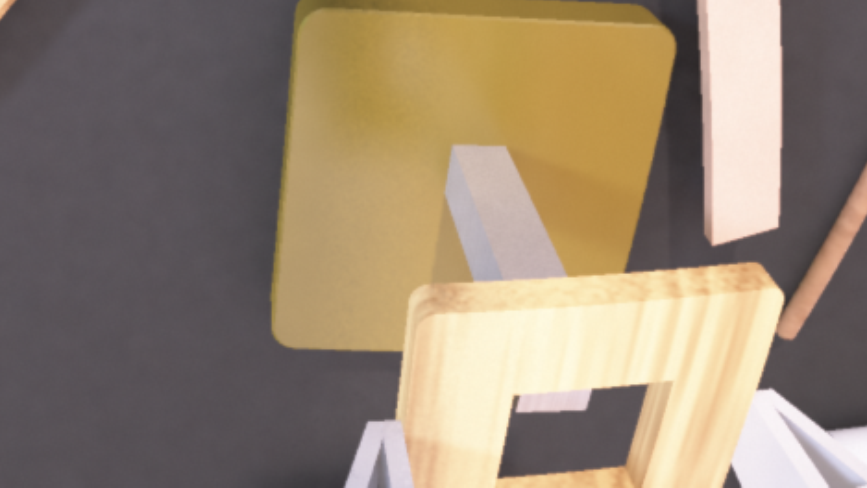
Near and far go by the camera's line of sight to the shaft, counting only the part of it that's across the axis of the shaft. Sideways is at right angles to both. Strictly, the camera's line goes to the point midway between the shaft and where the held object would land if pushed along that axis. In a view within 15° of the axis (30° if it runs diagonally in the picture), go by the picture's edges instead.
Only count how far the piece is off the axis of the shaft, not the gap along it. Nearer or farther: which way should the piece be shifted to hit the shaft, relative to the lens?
Nearer

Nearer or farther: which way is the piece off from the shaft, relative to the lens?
Farther

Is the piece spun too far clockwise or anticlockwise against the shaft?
anticlockwise

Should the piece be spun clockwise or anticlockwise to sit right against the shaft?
clockwise

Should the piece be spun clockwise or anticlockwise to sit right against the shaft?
clockwise
